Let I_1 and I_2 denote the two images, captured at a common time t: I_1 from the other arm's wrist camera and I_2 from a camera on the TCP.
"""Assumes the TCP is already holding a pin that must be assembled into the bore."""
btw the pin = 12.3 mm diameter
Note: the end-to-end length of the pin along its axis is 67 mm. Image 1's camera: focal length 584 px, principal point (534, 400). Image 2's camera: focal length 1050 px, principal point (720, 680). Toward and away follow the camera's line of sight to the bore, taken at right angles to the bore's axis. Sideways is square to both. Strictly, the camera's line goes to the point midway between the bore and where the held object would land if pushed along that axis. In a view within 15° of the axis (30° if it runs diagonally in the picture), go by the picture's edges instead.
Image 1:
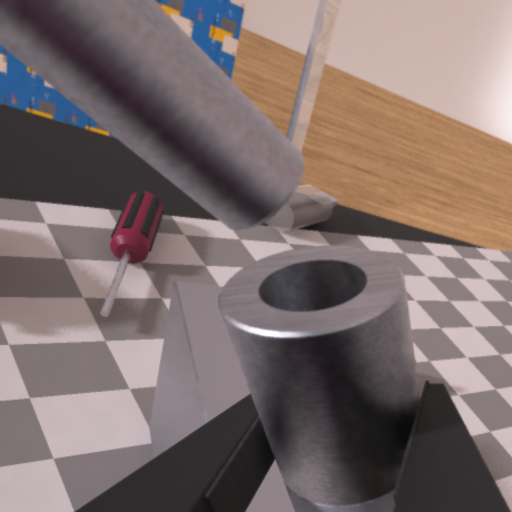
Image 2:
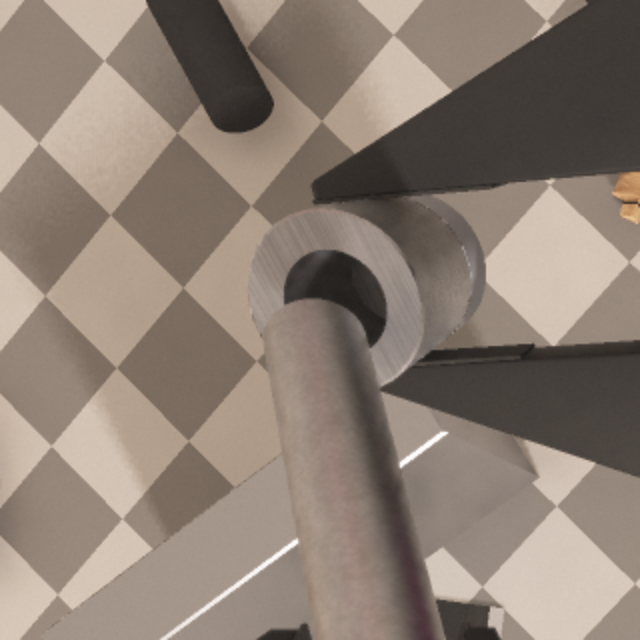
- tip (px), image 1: (268, 193)
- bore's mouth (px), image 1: (313, 284)
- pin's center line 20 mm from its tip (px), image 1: (96, 36)
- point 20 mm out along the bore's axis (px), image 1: (275, 124)
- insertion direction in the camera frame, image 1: [-0.03, 0.76, 0.65]
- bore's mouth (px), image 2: (335, 304)
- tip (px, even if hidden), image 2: (315, 338)
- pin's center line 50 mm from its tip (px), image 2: (380, 637)
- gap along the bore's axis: 12.4 mm
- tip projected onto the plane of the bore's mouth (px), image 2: (345, 322)
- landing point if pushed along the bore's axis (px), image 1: (293, 286)
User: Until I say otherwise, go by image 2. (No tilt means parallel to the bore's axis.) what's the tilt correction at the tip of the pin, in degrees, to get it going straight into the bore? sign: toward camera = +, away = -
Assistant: +9°
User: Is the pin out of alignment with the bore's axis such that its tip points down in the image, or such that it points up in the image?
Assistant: up
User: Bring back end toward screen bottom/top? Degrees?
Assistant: Toward screen top, 33°
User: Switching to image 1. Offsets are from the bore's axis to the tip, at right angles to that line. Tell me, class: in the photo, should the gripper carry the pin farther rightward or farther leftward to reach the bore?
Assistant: It should carry it farther rightward.
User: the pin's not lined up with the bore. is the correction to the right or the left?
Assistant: to the right
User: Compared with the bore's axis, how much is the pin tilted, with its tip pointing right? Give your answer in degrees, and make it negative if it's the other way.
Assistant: 33
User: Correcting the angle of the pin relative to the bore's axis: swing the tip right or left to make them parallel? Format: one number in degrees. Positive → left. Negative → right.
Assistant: 33
